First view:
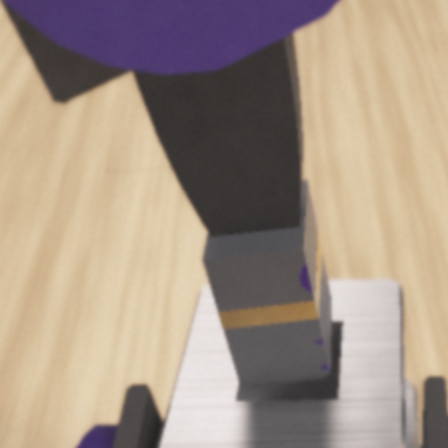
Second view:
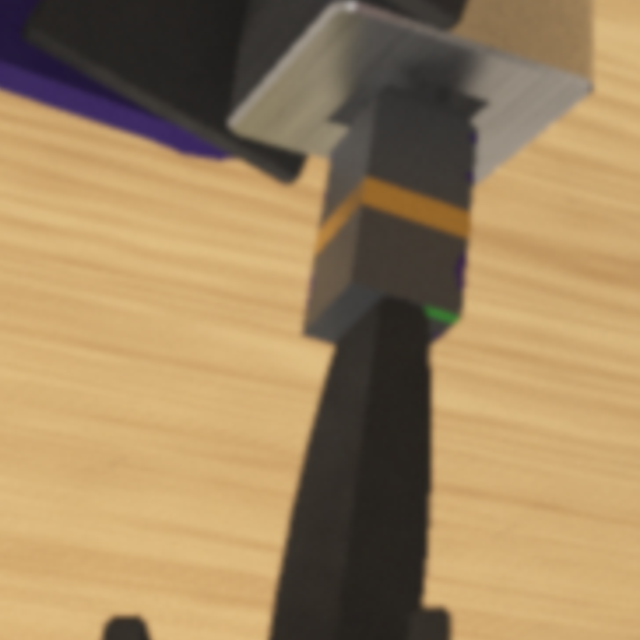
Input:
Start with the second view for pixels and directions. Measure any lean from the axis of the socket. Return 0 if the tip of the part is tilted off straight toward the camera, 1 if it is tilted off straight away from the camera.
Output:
1
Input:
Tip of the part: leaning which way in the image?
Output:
Right
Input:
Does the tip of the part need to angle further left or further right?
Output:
Further left
